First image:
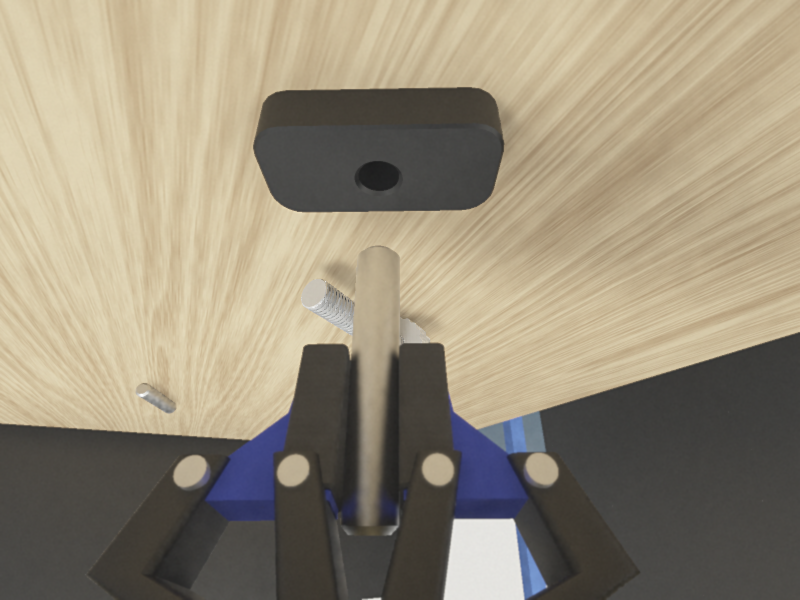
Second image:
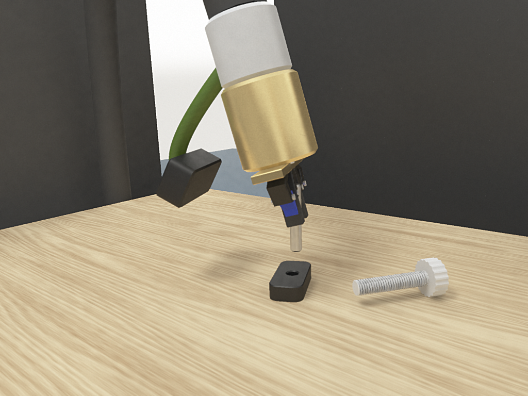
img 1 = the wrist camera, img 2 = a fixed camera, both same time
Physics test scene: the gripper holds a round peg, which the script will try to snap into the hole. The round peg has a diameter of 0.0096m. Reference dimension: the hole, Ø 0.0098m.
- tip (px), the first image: [379, 254]
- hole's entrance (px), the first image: [378, 179]
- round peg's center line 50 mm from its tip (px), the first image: [370, 502]
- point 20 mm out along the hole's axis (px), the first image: [377, 247]
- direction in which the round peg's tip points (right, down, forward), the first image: [0.00, -0.88, 0.47]
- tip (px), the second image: [296, 250]
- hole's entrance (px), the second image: [292, 273]
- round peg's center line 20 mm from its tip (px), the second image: [295, 226]
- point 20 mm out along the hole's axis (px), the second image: [291, 249]
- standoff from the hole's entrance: 19.3 mm
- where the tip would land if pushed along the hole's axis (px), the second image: [296, 273]
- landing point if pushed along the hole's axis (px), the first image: [380, 189]

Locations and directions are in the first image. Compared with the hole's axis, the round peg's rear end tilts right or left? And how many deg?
left, 0.5 degrees

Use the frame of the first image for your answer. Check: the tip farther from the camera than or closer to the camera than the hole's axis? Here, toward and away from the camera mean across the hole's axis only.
farther

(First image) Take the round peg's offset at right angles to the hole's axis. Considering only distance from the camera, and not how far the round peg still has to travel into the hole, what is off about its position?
It is too far from the camera

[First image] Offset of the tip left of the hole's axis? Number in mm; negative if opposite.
-0.5
